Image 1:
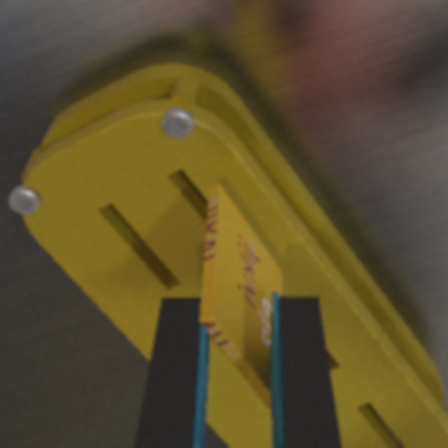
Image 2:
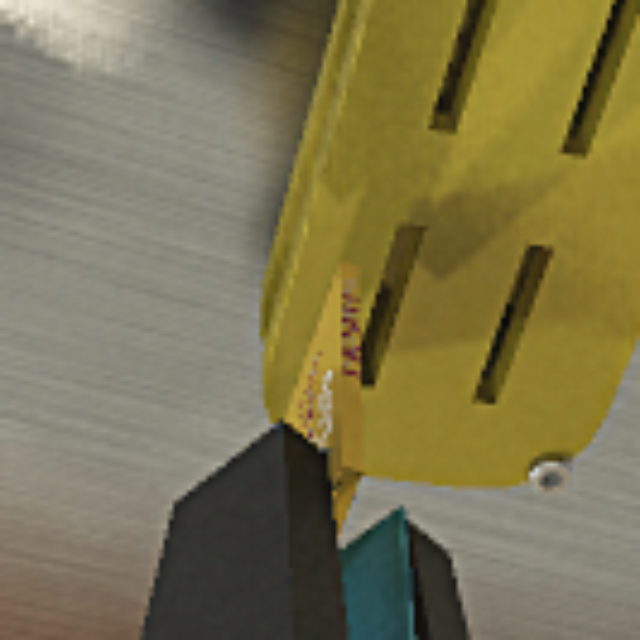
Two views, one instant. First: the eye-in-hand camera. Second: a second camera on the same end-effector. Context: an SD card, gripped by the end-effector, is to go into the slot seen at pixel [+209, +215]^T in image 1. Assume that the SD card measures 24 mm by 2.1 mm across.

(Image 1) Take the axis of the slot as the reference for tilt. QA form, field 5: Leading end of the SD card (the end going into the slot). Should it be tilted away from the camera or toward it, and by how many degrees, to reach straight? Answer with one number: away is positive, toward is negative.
-3°
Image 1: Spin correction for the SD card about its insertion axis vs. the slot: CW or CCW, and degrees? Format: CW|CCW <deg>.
CCW 2
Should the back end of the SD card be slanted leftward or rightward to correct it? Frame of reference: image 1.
It should be slanted leftward.
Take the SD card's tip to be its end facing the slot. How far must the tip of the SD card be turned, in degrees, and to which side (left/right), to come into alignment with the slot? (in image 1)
2 degrees, right
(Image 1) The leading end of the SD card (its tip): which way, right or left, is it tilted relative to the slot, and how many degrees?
Left, 2°
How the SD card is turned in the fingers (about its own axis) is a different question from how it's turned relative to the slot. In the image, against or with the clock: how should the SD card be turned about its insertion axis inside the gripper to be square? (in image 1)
with the clock
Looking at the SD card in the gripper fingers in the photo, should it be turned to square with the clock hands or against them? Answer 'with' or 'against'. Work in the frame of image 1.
with
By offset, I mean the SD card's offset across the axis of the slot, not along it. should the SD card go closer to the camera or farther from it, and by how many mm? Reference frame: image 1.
farther from the camera, 5.4 mm
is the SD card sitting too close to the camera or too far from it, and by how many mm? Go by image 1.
too close to the camera, 5.4 mm
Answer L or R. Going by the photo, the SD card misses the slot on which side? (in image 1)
R
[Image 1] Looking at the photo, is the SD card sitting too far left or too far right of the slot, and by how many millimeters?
Too far right, 7.5 mm
